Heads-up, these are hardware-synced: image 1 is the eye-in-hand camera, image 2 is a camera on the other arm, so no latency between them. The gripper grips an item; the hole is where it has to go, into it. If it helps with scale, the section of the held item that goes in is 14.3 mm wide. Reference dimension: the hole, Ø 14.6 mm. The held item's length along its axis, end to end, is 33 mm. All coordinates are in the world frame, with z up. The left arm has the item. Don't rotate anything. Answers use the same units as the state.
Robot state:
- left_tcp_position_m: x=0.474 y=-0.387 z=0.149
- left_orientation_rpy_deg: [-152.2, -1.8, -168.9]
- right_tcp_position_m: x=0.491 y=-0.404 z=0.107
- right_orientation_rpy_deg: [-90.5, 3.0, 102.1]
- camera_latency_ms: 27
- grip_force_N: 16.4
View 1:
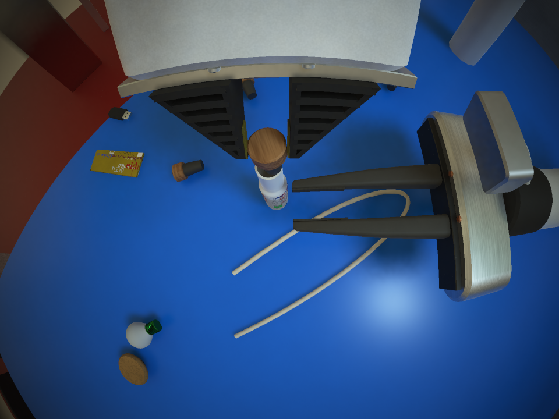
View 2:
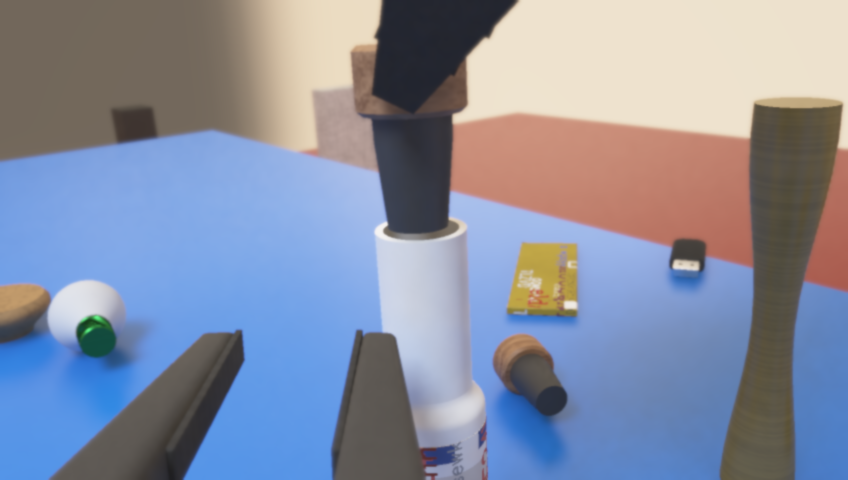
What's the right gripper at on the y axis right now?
-0.404 m
